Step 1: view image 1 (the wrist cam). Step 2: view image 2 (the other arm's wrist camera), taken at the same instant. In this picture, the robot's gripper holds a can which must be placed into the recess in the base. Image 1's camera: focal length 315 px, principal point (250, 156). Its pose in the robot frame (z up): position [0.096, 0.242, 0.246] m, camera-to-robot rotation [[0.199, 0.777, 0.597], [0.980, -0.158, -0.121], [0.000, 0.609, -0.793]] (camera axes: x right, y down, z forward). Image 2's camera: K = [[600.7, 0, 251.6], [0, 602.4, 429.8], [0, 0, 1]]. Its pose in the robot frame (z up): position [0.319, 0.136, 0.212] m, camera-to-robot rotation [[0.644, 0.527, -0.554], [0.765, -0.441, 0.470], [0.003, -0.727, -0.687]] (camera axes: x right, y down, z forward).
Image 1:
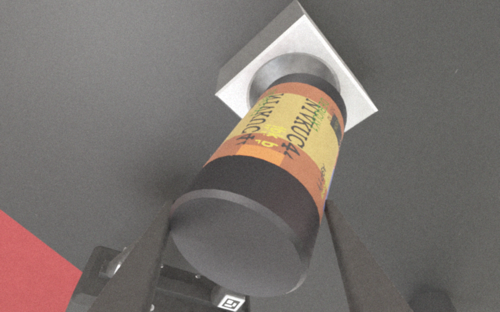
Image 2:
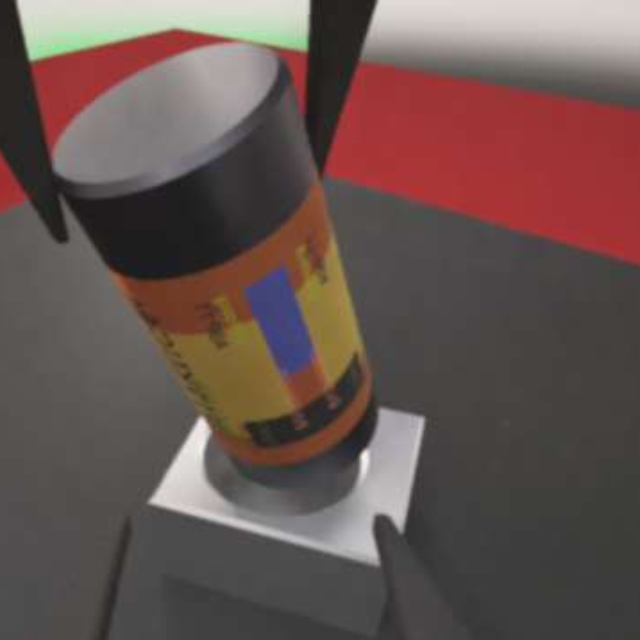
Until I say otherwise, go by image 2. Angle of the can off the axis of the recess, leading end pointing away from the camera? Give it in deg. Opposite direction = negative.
11
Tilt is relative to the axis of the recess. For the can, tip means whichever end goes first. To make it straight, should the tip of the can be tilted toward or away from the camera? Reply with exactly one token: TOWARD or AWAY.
TOWARD
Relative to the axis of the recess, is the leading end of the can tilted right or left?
Right
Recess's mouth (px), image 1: (293, 98)
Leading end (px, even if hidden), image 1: (302, 114)
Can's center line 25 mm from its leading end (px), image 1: (293, 132)
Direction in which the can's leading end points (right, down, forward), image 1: [0.35, -0.55, 0.76]
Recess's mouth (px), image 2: (282, 450)
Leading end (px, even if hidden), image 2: (300, 424)
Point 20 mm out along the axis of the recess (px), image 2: (284, 412)
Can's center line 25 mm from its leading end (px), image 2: (281, 380)
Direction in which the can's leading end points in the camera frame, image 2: [0.32, 0.58, 0.75]
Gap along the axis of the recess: 14.9 mm
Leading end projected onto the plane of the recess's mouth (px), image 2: (298, 452)
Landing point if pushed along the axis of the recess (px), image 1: (299, 103)
